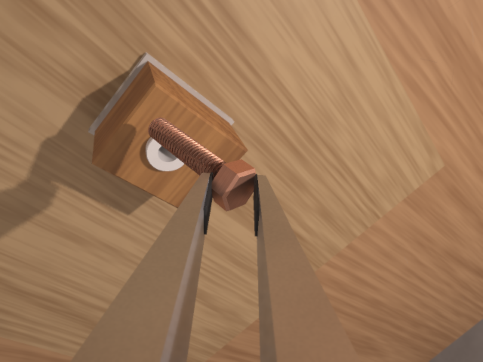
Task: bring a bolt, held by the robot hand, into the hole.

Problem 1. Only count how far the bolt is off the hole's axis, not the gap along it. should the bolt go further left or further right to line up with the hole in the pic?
further right
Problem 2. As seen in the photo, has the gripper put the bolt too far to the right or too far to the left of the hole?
It has put it too far to the left.
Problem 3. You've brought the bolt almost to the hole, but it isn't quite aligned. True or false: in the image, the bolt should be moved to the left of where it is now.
False
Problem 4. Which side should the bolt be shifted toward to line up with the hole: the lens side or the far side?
the far side
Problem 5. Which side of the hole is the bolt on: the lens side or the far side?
the lens side
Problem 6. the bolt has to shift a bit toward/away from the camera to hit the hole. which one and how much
away, 24.1 mm
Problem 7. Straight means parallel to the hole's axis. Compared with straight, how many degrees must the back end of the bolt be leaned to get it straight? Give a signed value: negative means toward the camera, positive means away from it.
-12°
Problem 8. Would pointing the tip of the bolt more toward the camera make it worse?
Yes
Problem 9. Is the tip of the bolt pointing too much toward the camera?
Yes
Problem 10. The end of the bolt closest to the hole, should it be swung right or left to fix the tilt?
It should be swung right.
